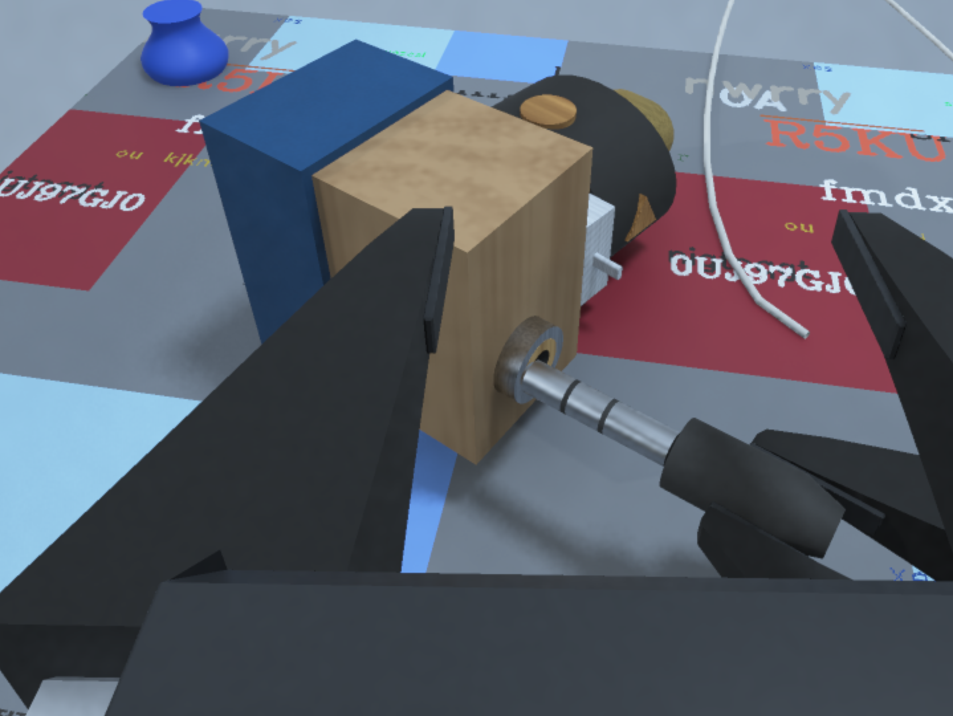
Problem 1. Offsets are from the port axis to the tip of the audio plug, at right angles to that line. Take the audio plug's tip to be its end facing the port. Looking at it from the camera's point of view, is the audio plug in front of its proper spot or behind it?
front
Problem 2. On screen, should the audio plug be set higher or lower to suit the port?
higher
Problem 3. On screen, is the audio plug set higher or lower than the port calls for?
lower
